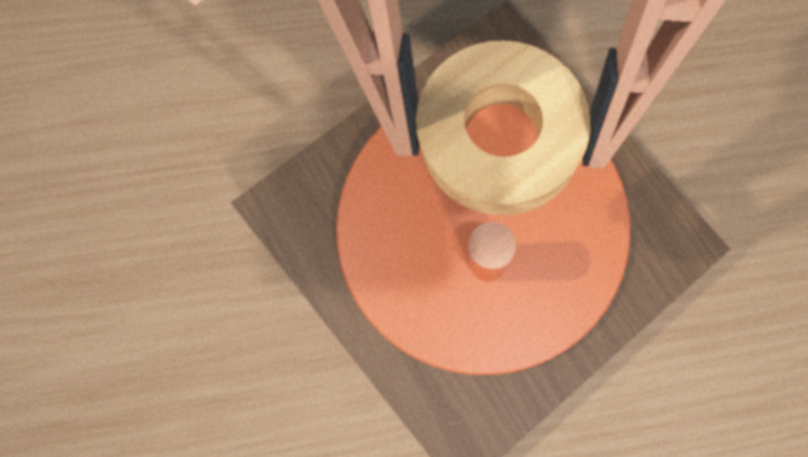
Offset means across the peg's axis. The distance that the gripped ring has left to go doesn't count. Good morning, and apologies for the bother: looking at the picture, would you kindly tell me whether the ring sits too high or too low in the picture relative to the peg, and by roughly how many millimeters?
Too high, by 18 mm
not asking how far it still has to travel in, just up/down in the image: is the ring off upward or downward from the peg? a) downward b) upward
b
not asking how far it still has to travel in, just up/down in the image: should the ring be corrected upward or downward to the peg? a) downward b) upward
a
